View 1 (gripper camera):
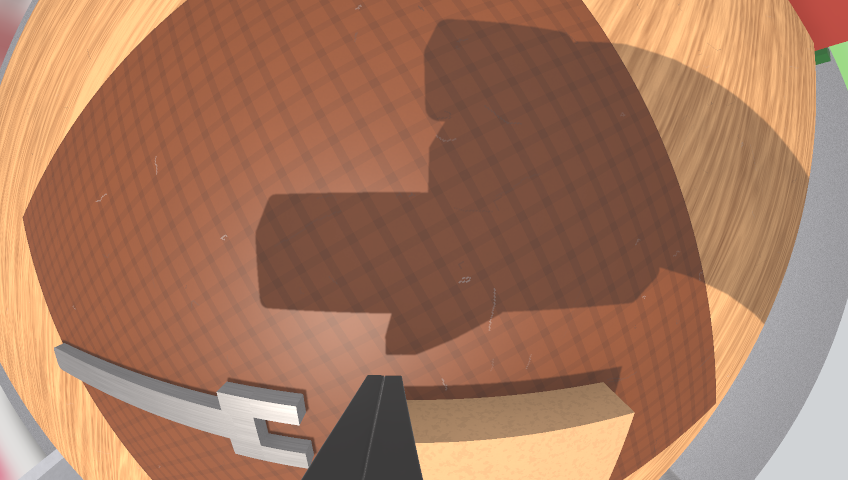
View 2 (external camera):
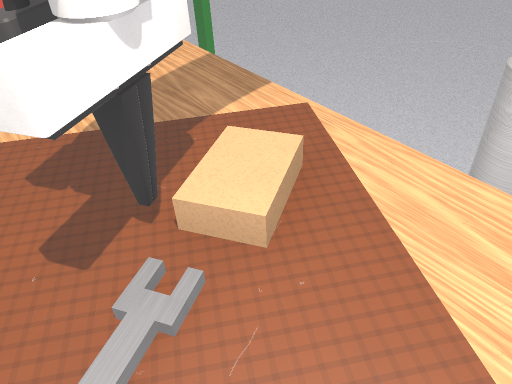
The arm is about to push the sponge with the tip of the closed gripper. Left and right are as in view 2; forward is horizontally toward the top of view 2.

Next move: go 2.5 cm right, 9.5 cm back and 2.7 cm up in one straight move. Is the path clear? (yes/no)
yes
